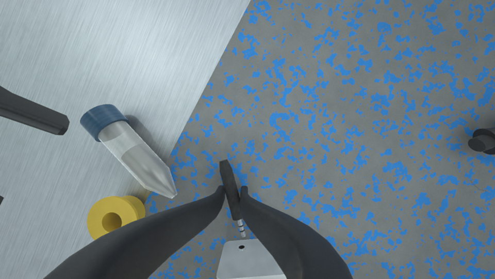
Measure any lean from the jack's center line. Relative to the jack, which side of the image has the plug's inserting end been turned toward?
Right
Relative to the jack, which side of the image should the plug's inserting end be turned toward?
Left
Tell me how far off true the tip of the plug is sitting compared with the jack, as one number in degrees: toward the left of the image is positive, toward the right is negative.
-10°
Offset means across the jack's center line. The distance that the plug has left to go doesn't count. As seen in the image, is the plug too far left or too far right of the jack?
Too far right
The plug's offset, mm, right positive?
2 mm
